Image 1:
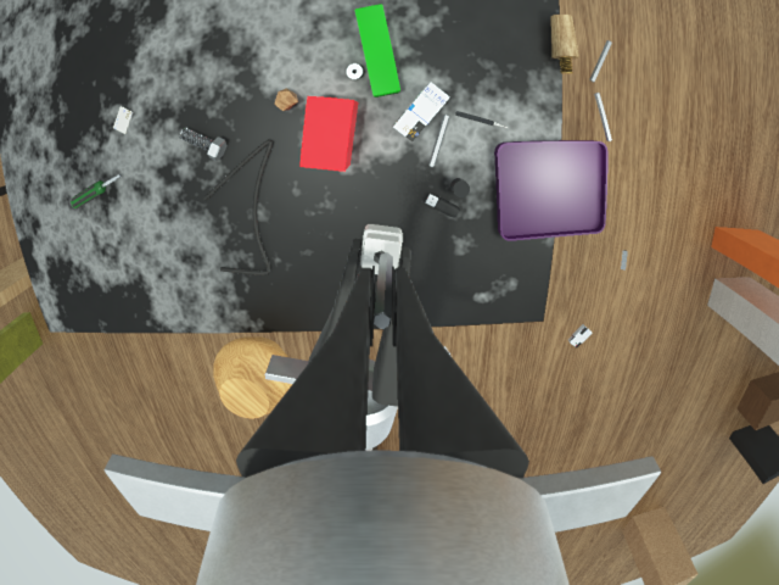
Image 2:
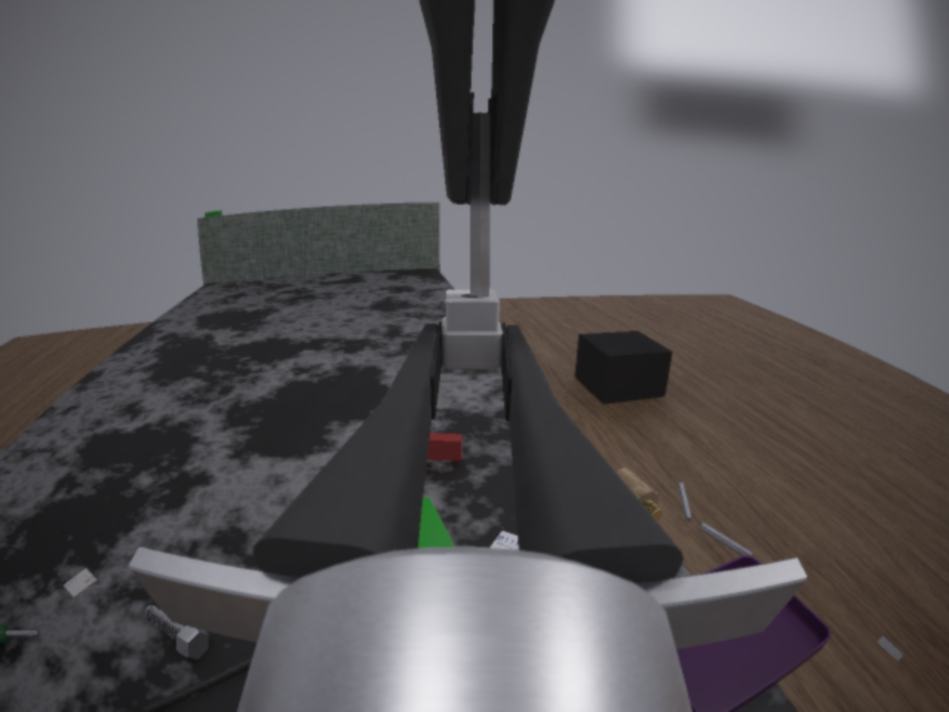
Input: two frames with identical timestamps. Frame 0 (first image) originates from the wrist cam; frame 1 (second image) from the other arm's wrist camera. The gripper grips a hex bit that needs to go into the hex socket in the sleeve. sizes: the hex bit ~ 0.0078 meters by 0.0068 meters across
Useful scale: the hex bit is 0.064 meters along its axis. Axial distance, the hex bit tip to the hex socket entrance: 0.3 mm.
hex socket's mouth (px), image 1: (380, 257)
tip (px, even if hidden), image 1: (386, 258)
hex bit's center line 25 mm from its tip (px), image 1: (384, 278)
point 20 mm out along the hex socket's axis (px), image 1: (380, 271)
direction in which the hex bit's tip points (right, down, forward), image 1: [0.02, -0.45, 0.89]
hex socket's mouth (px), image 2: (471, 295)
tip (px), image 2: (479, 295)
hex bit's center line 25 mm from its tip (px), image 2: (479, 225)
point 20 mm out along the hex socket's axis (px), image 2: (472, 240)
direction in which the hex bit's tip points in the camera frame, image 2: [0.00, 0.93, 0.38]
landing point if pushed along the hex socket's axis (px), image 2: (479, 295)
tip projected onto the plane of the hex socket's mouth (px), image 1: (386, 258)

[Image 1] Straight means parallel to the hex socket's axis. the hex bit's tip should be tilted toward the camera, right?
no

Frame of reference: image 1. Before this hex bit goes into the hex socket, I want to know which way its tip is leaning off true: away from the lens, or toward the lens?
Toward the lens

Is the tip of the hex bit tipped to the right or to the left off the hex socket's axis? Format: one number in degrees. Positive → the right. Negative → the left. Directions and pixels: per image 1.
1

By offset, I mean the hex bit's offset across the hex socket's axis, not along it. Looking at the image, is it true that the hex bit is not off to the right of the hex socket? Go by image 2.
No

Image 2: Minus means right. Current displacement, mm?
-2.9 mm
